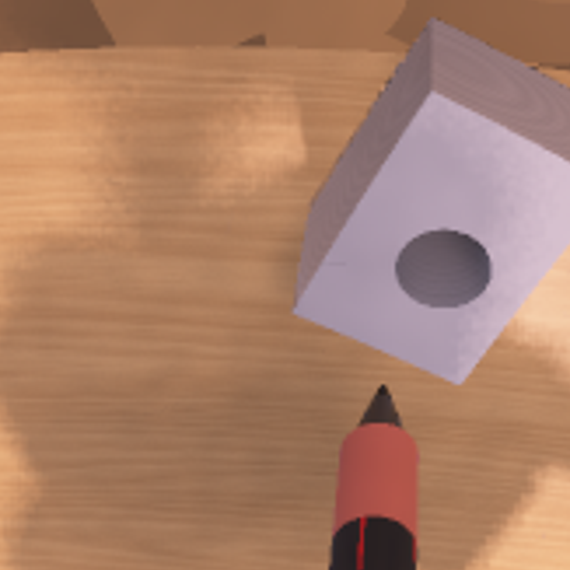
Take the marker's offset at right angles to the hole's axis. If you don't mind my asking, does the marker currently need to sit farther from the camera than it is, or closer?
farther
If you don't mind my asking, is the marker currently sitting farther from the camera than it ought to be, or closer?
closer
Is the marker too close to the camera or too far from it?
Too close
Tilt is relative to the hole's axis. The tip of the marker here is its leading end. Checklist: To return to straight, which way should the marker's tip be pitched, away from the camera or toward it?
The tip should be pitched 2.2° toward the camera.
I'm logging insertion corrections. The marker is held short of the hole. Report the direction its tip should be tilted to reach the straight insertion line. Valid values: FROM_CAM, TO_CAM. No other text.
TO_CAM
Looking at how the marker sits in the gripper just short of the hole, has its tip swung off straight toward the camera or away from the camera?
Its tip has swung 2.2° away from the camera.
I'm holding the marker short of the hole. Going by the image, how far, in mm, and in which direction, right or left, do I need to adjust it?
11 mm, right
